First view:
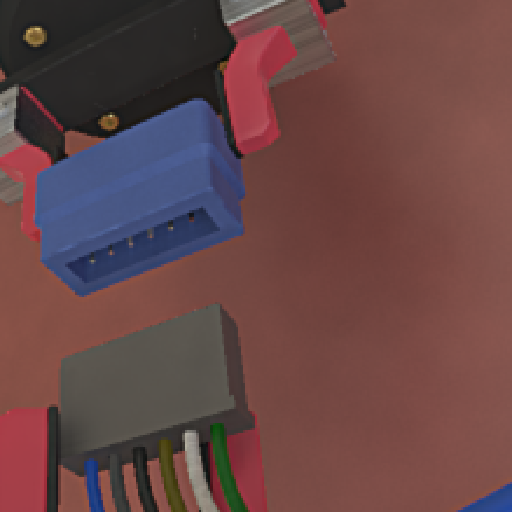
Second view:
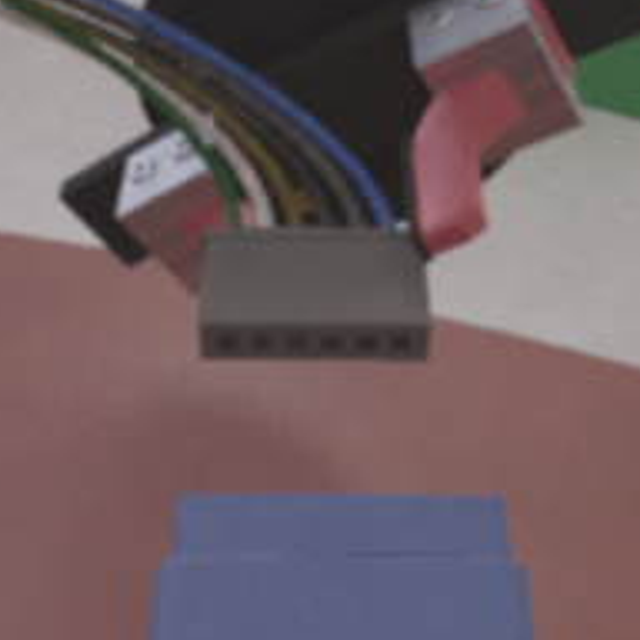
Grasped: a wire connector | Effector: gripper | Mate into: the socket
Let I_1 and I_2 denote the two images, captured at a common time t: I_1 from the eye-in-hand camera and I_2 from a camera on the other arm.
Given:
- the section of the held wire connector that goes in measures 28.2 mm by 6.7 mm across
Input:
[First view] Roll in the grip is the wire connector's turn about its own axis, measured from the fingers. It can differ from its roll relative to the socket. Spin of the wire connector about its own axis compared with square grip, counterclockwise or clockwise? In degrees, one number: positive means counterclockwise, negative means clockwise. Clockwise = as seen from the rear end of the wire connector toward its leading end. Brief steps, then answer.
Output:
Across its leading end, its midline runs from [72, 367] to [228, 312]
Square in the fingers, that would run from [56, 342] to [235, 339]
So it's rolled about 32° counterclockwise
Answer: 32
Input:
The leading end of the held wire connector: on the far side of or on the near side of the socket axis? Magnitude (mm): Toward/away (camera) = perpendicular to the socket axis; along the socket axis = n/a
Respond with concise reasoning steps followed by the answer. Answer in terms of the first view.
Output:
The first view: leading end at [146, 340], socket at [141, 247]
The second view: leading end at [314, 342], socket at [339, 529]
Let g be the gap along the axis, d the offset away from the first view's camera, and s the offset to the right in the first view
s ≈ 0.1 mm
In the first view it looks 14.6 mm out along the axis: 0.76 g + 0.65 d = 14.6
In the second view it looks 23.0 mm out along the axis: 0.81 g - 0.53 d - 0.26 s = 23.0
Solving: g = 24.4 mm, d = -6.1 mm
Answer: 6.1 mm to the near side
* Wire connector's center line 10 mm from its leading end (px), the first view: [149, 395]
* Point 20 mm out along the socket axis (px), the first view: [145, 338]
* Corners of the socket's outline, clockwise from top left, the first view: [64, 264], [202, 206], [220, 230], [85, 283]
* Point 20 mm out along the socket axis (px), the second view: [337, 399]
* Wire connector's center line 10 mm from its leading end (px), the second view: [314, 288]
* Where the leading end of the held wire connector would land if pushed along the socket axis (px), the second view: [313, 501]
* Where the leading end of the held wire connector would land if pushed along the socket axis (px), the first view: [140, 224]
